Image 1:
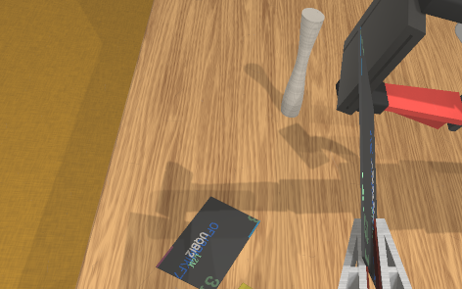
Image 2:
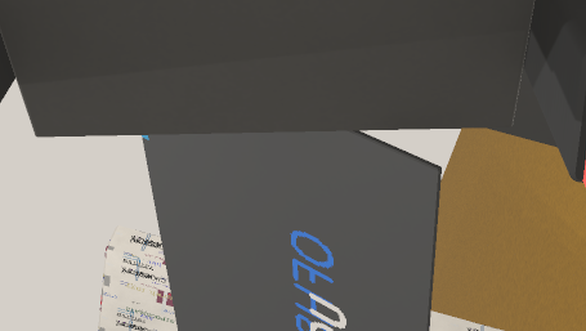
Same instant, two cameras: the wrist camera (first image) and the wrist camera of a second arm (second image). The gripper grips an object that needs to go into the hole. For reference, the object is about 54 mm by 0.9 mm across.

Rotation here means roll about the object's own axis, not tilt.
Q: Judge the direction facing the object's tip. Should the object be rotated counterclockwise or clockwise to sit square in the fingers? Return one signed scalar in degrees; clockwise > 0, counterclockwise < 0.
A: -8.6

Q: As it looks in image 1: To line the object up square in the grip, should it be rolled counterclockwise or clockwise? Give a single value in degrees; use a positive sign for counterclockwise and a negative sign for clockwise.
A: -8.6

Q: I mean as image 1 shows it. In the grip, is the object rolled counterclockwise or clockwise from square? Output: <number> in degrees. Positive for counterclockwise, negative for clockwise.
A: 8.6
